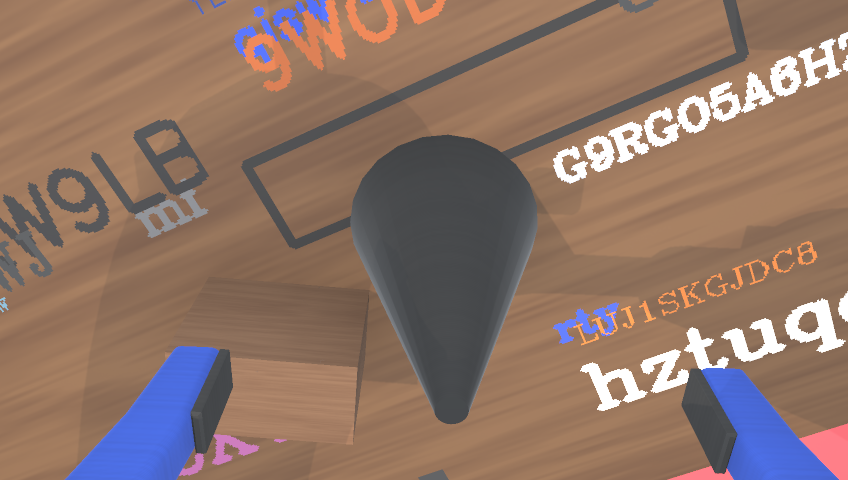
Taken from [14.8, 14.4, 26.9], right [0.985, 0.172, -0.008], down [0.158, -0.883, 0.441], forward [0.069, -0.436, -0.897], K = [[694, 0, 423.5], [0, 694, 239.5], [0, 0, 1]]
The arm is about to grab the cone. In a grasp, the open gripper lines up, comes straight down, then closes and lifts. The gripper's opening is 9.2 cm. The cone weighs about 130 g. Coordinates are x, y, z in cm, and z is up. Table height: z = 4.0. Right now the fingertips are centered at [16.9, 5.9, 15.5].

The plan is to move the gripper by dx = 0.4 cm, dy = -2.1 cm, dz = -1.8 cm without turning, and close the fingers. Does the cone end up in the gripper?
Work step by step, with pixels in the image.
Open fingertips: [264, 395] and [646, 410]
Their height above the table: 9.7 cm
Way in: clear.
The fingers overlap it by 0.6 cm from their tips.
Width at the pads: 1.0 cm
Once gripped, the pads press on it about 15° from head-on.
Weight: about 130 g
Center of mass: [445, 262], 0.2 cm horizontally from the middle of where it's gripped
The pads can hold that.
Answer: Yes.
